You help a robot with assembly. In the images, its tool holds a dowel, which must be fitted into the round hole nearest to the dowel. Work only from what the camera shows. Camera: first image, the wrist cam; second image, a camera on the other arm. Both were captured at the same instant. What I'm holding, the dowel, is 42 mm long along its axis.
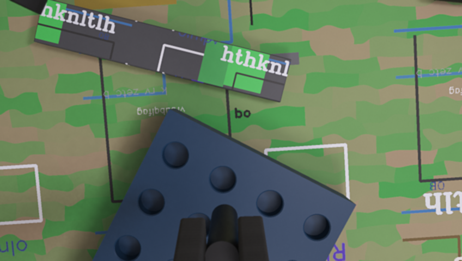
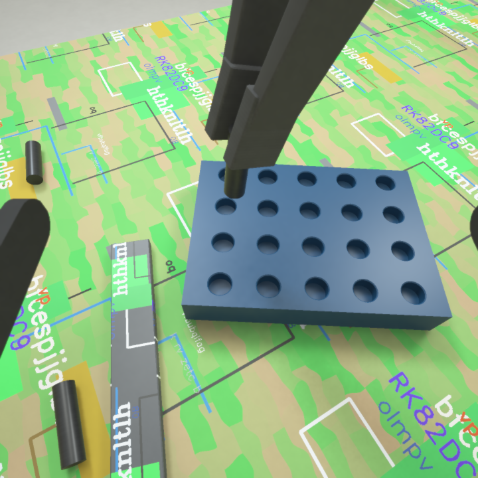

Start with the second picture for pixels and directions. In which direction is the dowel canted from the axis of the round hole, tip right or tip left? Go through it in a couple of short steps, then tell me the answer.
Tip at (234, 190)
10 mm back along its center line: (235, 178)
If it were straight, that would be at (234, 178)
The difference has a component of 1.2 px right
At about 1.84 px/mm, that's 1.2 / 1.84 = 0.7 mm
Its tail end leans asin(0.7 / 10) = 4° that way, so its tip points left
Answer: Left

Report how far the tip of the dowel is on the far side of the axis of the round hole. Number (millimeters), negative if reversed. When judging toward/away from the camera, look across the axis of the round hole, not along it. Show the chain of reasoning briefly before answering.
Tip at (234, 190), round hole at (223, 242)
Gap along the axis ≈ 47.7 mm
Pushed straight in, it lands at (233, 235)
Its miss has a component of 6.1 px away from the camera
Scale that way ≈ 1.24 px/mm
Offset = 6.1 / 1.24 = 4.9 mm
Answer: 4.9
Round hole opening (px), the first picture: (222, 179)
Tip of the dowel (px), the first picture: (224, 216)
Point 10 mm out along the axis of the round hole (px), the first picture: (222, 183)
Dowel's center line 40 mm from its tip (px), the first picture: (222, 254)
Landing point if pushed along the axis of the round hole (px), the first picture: (225, 194)

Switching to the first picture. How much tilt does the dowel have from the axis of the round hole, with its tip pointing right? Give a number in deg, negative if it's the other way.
0

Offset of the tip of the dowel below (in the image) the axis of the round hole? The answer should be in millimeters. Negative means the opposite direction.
8.3

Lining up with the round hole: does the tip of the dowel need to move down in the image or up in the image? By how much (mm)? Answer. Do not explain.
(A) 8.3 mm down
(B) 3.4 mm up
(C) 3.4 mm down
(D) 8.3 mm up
D
